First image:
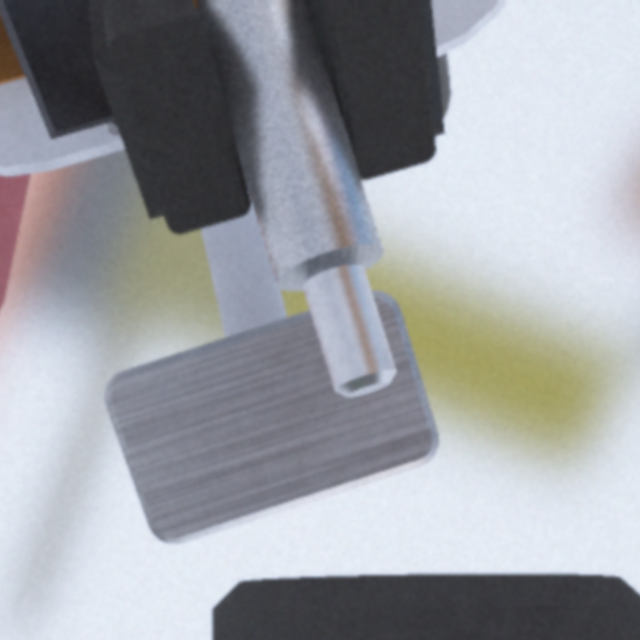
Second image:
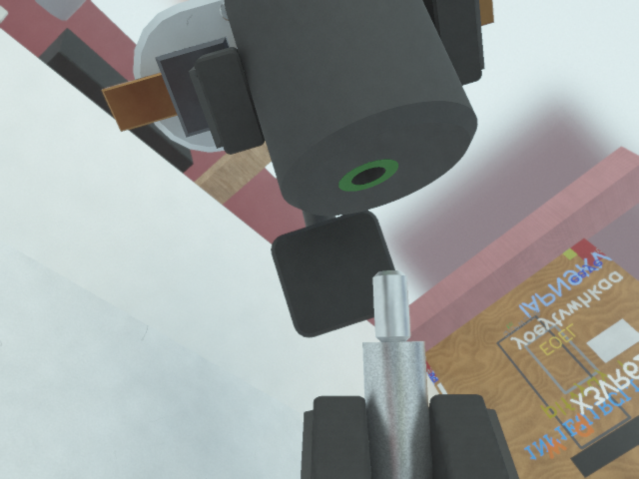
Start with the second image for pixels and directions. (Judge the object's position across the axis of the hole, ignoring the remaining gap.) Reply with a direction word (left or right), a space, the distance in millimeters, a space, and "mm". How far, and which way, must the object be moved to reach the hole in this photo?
right 2.1 mm
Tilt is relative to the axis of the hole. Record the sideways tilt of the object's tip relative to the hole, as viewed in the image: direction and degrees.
Right, 16.7°
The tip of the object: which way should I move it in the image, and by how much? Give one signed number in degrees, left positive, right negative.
16.7°
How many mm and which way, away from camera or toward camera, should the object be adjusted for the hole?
2.1 mm toward the camera.
